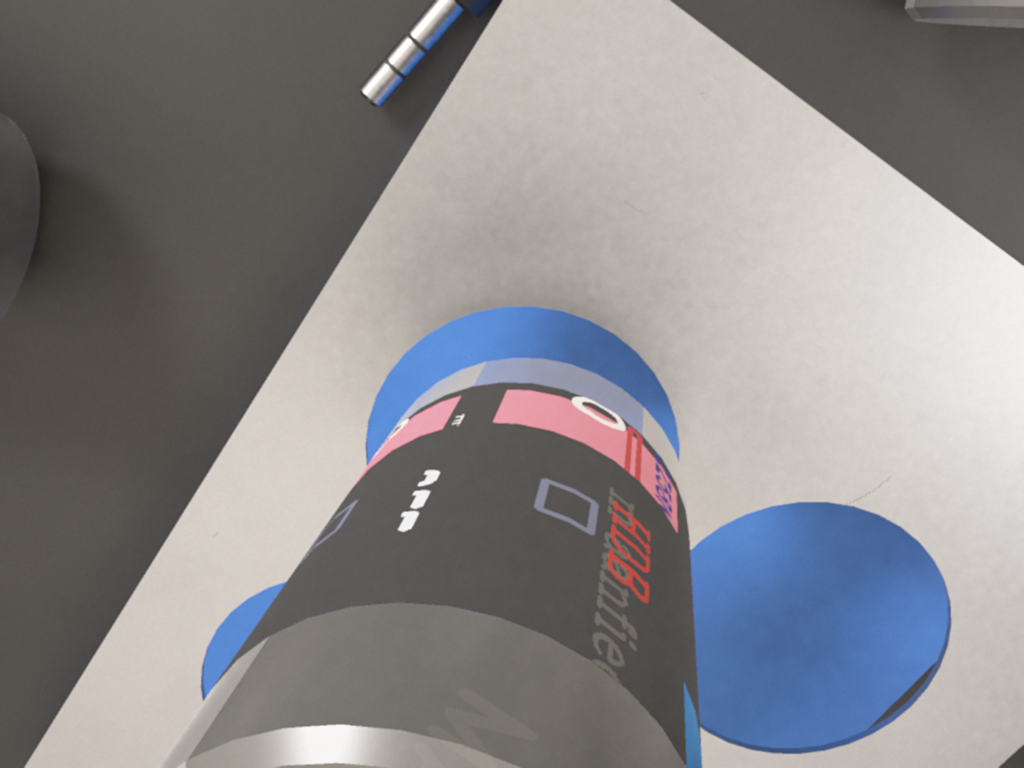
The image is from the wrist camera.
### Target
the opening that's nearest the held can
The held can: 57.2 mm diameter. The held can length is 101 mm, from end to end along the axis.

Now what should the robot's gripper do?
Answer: Swing the held can's back end 7° to the right, pivoting on its leading end. Then slide it straight in.
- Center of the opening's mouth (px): (521, 458)
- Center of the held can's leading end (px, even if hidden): (531, 500)
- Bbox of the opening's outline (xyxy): [366, 306, 679, 593]
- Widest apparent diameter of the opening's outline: 313 px
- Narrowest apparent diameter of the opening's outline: 285 px
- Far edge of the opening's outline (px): (516, 593)
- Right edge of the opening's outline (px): (678, 465)
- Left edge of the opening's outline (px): (365, 451)
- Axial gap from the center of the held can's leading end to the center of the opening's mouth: 18.8 mm
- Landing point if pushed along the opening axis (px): (532, 458)
